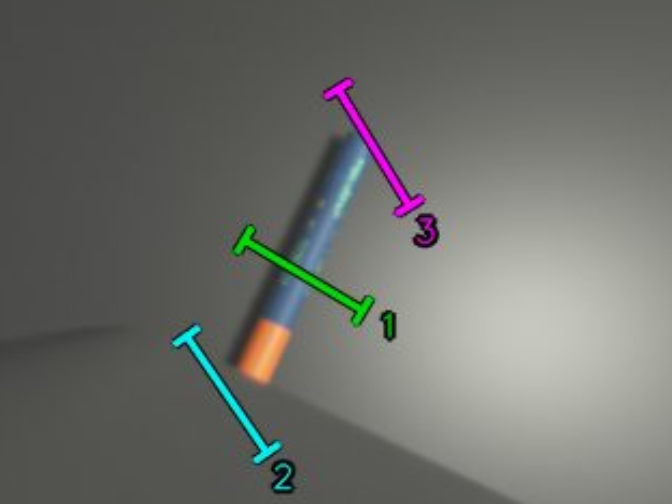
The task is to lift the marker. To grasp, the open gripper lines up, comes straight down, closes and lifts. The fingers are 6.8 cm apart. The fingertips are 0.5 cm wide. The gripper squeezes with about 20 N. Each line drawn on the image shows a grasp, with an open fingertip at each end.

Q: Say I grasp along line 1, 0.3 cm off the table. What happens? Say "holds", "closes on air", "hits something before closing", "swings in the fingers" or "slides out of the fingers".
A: holds
